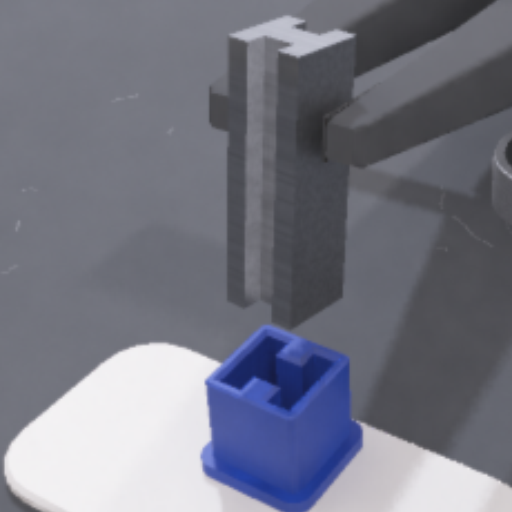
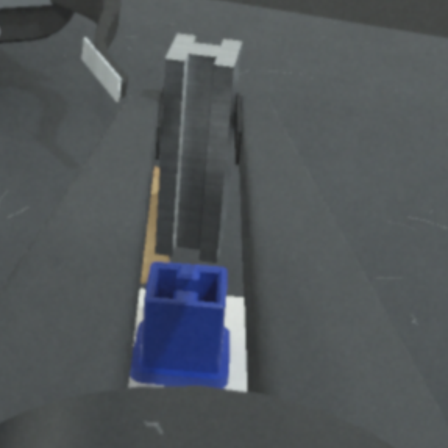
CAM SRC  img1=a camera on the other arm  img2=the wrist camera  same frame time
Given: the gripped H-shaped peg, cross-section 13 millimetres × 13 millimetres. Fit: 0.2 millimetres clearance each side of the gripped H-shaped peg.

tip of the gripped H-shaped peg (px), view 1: (285, 299)
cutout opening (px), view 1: (277, 368)
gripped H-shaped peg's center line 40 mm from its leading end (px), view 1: (291, 60)
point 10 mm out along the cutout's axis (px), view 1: (274, 318)
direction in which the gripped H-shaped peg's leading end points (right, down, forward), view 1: [-0.04, 0.92, 0.40]
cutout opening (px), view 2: (187, 282)
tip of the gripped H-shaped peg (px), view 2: (190, 241)
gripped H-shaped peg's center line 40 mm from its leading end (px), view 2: (203, 68)
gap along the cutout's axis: 11.6 mm
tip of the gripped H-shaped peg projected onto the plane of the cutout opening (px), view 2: (187, 290)
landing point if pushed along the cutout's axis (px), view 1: (288, 356)
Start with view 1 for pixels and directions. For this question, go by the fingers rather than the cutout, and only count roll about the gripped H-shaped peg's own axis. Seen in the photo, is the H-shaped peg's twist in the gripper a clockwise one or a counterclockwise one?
It's a clockwise twist.
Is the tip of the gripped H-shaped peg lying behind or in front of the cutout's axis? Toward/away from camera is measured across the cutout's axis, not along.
behind
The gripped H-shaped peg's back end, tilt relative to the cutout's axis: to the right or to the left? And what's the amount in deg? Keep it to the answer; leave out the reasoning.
right, 4.3 deg
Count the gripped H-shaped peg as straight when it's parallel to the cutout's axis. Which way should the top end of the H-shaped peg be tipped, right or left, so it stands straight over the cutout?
It should be tipped left.
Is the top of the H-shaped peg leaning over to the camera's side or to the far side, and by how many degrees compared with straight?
To the far side, 5.9 degrees.
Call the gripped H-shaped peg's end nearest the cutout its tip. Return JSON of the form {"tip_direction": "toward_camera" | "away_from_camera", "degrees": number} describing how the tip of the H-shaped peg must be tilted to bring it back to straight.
{"tip_direction": "away_from_camera", "degrees": 5.9}
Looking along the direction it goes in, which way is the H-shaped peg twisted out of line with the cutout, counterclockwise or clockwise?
It's twisted 5.8° clockwise out of line.
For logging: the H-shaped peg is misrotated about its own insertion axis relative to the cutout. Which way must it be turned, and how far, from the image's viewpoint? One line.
counterclockwise 5.8 degrees
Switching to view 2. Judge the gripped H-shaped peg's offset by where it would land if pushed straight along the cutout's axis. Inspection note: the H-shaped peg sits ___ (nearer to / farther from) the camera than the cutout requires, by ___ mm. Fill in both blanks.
Nearer to, 3.3 mm
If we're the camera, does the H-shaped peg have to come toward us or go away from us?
away from us
